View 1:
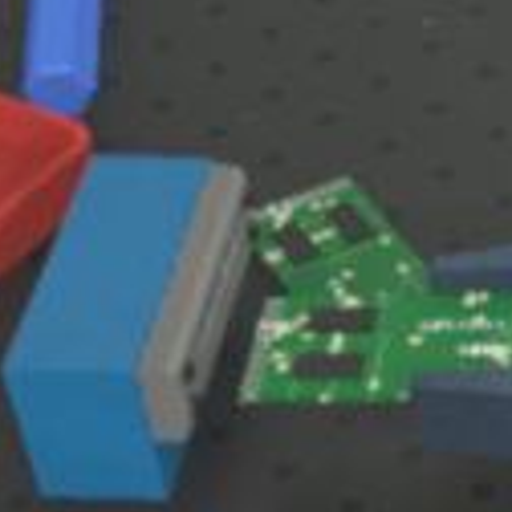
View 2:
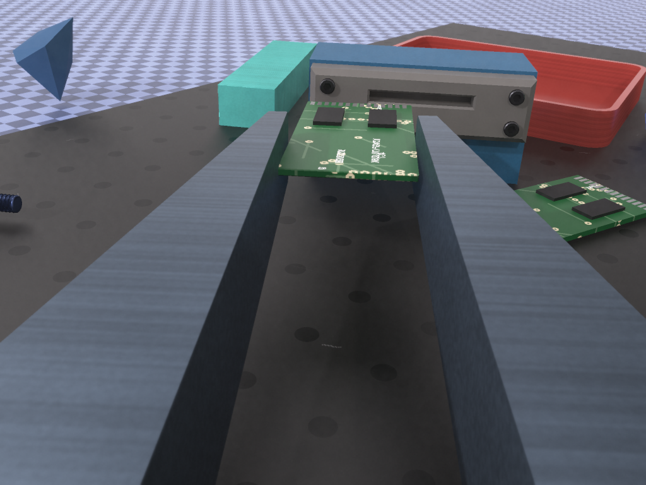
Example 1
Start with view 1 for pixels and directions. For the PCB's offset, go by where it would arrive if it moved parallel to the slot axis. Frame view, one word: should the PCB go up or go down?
up

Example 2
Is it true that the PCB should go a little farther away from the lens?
Yes

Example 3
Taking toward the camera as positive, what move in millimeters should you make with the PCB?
-14 mm

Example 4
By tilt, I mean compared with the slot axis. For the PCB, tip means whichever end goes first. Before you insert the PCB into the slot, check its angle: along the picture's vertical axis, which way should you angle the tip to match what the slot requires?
Up
